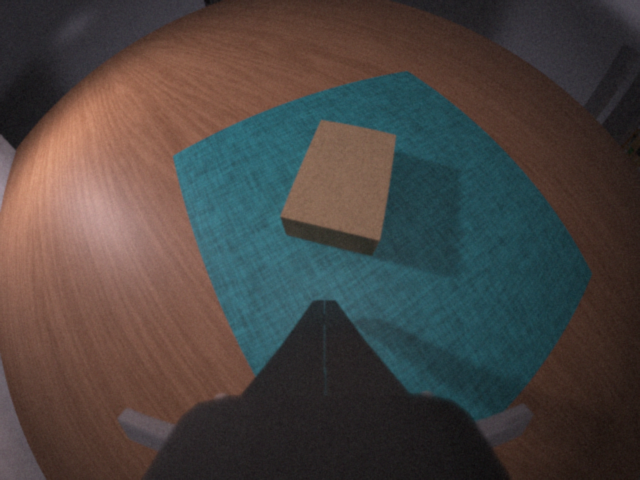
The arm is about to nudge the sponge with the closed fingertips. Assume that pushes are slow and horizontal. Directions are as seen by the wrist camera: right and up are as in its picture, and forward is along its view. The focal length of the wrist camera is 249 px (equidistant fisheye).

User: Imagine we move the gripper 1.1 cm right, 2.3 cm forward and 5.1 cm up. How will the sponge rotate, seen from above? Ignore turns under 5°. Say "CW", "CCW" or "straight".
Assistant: straight
